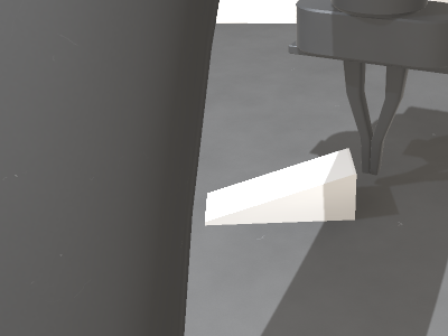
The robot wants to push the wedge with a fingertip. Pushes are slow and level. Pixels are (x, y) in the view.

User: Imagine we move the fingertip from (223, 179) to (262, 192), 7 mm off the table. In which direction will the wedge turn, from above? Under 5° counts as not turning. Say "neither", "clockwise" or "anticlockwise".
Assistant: anticlockwise
